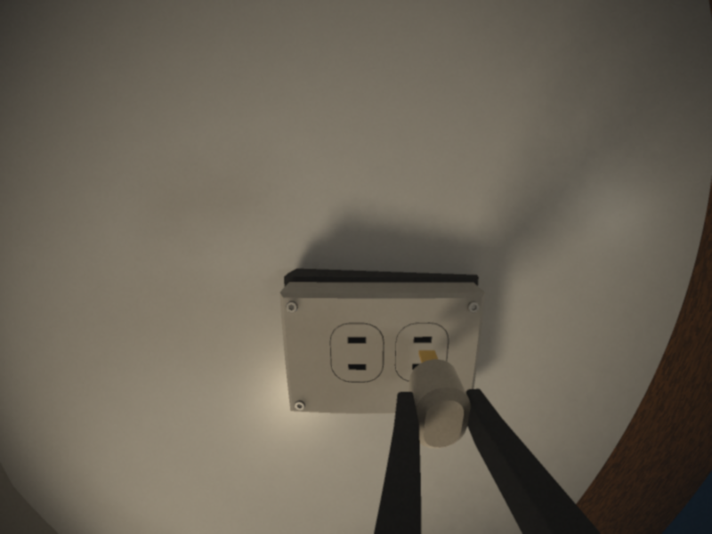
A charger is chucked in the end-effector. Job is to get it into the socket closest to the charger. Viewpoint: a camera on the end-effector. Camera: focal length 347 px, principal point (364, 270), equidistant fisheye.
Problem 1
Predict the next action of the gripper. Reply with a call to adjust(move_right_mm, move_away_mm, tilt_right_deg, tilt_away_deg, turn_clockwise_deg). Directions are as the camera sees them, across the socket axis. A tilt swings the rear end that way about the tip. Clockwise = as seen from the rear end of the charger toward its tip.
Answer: adjust(0.1, -0.2, 0, 0, 0)

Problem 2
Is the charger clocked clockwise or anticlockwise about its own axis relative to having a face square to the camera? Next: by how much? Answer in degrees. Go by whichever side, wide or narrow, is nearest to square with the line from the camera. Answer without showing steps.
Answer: Clockwise, 19°

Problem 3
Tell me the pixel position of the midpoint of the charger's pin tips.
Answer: (425, 365)

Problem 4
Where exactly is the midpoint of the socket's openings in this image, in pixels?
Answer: (421, 353)

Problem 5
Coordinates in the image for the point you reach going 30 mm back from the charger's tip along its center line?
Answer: (438, 408)

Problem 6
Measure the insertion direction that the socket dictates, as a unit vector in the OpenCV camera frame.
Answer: [0.02, -0.20, 0.98]

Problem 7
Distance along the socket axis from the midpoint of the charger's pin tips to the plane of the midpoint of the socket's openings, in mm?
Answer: 11.1 mm

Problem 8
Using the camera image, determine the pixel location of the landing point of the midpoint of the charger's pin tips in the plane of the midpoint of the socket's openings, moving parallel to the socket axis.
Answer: (421, 354)

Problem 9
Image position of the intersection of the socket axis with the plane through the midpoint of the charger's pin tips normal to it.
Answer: (425, 365)
